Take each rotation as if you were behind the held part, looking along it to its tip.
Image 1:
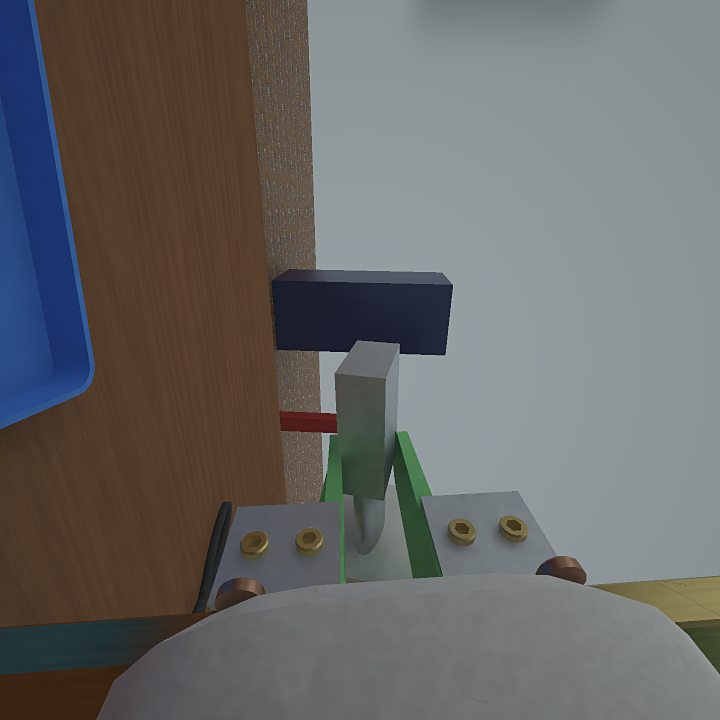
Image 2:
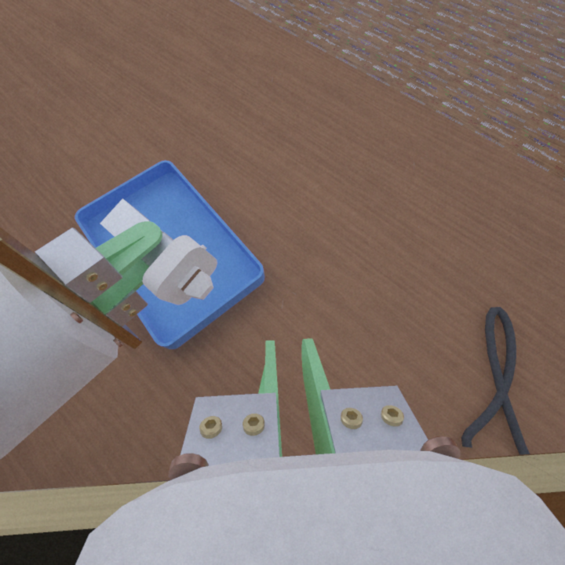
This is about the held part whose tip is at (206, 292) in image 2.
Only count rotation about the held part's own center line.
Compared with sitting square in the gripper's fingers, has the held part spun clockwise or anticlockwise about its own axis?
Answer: clockwise
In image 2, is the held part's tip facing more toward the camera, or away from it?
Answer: toward
